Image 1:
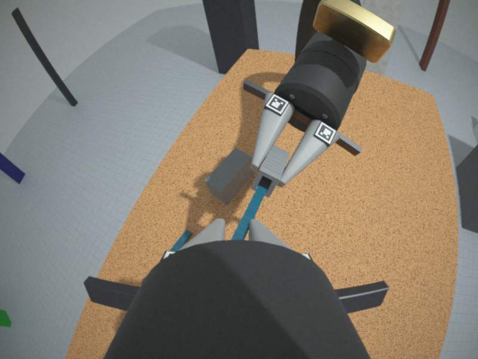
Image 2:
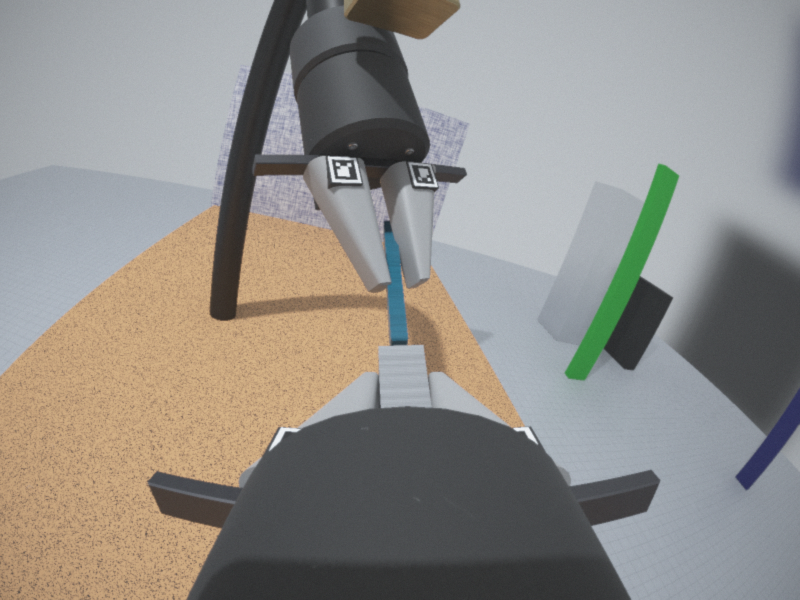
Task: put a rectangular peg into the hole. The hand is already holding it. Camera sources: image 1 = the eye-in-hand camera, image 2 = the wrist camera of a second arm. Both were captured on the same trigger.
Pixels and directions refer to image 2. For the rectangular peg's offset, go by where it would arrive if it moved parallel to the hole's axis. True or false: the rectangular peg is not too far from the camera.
False
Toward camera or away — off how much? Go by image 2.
2 mm away from the camera.
